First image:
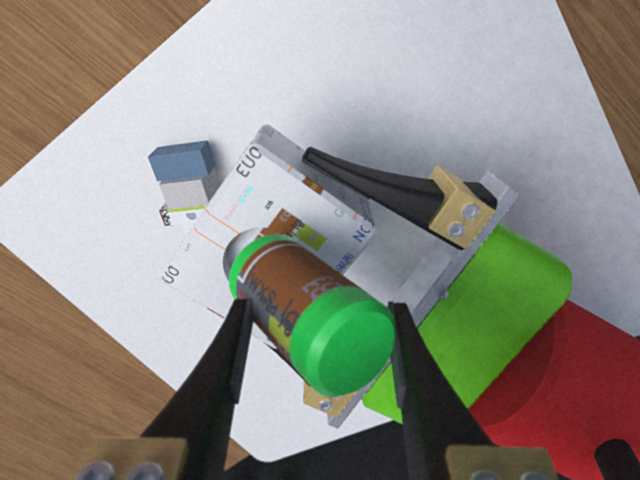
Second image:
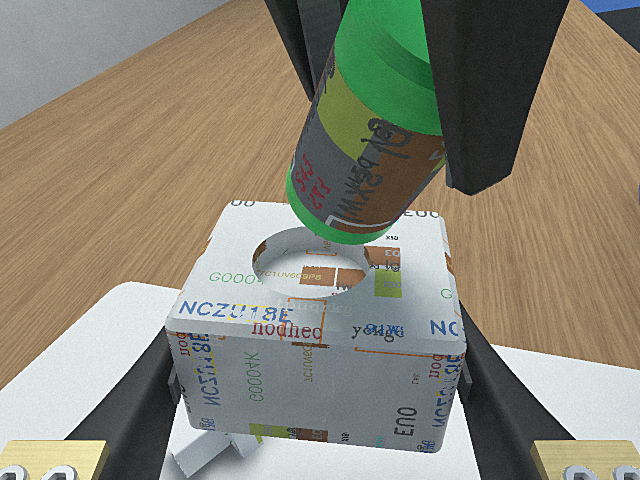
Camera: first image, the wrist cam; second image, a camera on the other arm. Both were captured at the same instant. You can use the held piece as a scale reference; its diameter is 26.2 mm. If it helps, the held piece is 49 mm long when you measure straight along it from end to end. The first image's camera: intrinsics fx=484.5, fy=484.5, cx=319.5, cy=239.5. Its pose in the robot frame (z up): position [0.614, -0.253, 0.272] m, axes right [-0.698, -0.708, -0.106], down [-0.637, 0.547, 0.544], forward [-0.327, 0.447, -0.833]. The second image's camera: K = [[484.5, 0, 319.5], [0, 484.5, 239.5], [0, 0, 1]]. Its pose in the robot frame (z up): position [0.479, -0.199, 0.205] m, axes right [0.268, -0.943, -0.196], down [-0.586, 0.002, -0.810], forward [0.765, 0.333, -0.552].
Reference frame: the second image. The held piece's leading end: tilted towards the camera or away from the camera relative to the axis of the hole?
away
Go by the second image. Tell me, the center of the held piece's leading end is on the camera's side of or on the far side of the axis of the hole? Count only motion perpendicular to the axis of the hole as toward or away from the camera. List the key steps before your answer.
The second image: leading end at (341, 195), hole at (311, 258)
The first image: leading end at (265, 271), hole at (263, 265)
Let g be the gap along the axis, d the offset away from the second image's camera, and s the offset to the right in the second image
s ≈ 6.9 mm
In the second image it looks 14.0 mm out along the axis: 0.8 g + 0.6 d - 0.02 s = 14.0
In the first image it looks 1.0 mm across the axis (right is positive): -0.96 d + 0.28 s = 1.0
Solving: g = 16.9 mm, d = 1.0 mm
Answer: far side
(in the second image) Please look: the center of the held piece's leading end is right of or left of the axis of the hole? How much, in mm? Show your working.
Leading end at (341, 195), hole at (311, 258)
Gap along the axis ≈ 17.0 mm
Pushed straight in, it lands at (339, 256)
Its miss has a component of 28.1 px right
Scale that way ≈ 4.1 px/mm
Offset = 28.1 / 4.1 = 6.9 mm
Answer: right, 6.9 mm
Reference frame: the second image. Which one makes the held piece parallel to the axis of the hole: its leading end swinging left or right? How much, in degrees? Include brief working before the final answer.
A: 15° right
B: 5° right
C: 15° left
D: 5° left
Leading end at (341, 195)
30 mm back along its center line: (392, 106)
If it were straight, that would be at (345, 57)
The difference has a component of 43.5 px right
At about 5.55 px/mm, that's 43.5 / 5.55 = 7.8 mm
Its tail end leans asin(7.8 / 30) = 15° that way, so its leading end points left
Answer: A
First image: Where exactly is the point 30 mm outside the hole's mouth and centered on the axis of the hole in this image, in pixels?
(252, 310)
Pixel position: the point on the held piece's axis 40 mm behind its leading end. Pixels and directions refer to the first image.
(336, 334)
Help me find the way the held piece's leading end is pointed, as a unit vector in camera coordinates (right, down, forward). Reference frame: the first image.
[-0.53, -0.35, 0.77]
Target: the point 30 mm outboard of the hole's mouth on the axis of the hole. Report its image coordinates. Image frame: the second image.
(309, 143)
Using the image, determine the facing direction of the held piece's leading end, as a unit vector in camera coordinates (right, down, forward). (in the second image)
[-0.26, 0.43, 0.87]
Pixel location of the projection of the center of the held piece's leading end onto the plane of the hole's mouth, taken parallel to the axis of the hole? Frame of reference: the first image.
(270, 248)
